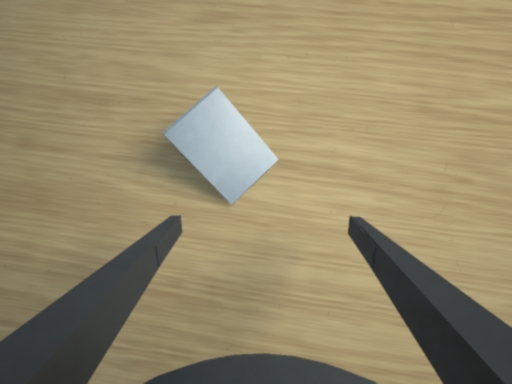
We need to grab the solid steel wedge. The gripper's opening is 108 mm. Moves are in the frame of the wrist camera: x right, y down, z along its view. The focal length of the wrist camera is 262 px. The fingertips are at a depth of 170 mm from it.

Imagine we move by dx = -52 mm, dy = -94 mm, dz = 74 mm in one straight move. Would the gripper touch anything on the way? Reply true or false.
true

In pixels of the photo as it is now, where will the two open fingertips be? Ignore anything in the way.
[149, 114] and [264, 113]

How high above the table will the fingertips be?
-8 mm

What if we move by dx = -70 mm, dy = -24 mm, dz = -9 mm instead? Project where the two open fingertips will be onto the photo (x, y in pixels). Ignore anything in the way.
[64, 186] and [238, 186]

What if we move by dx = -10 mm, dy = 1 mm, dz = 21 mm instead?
[176, 221] and [324, 222]

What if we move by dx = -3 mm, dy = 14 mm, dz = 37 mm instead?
[191, 236] and [328, 237]

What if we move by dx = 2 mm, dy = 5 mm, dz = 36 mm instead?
[196, 224] and [334, 224]

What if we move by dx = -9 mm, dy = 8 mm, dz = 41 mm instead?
[184, 228] and [318, 228]
